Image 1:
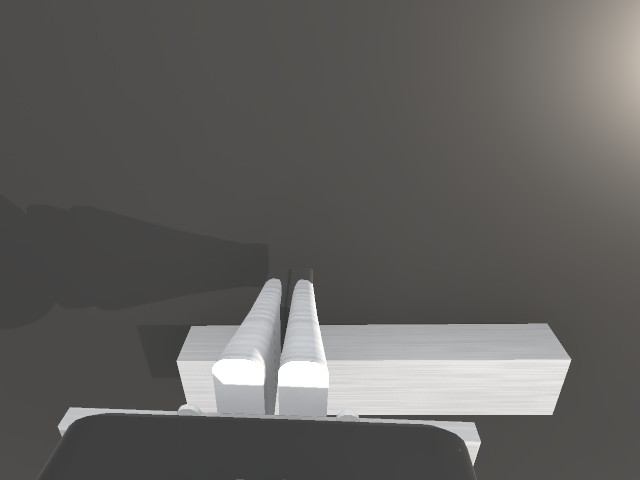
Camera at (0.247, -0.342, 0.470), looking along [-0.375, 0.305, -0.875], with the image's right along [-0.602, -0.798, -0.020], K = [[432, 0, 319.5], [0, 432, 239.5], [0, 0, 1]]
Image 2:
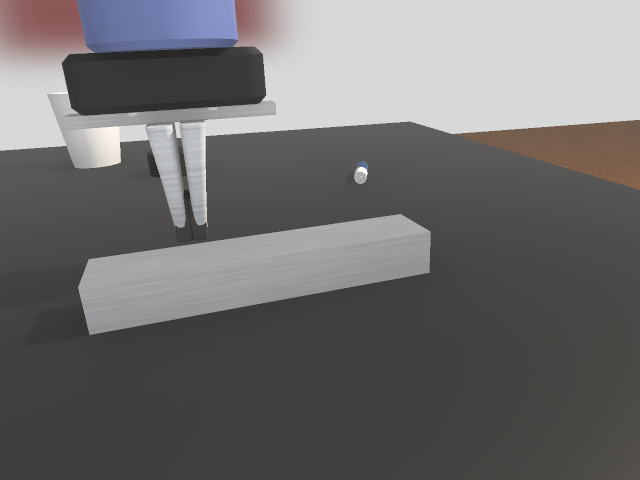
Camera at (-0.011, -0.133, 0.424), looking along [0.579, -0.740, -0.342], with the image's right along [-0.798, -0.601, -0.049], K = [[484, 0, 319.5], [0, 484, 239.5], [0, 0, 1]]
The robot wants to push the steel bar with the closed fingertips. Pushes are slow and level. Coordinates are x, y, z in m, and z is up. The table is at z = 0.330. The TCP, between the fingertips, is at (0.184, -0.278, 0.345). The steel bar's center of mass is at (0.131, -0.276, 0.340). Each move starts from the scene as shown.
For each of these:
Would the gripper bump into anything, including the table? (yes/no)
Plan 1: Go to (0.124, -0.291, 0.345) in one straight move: yes
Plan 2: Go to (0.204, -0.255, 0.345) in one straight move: no
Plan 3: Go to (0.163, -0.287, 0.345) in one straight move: no
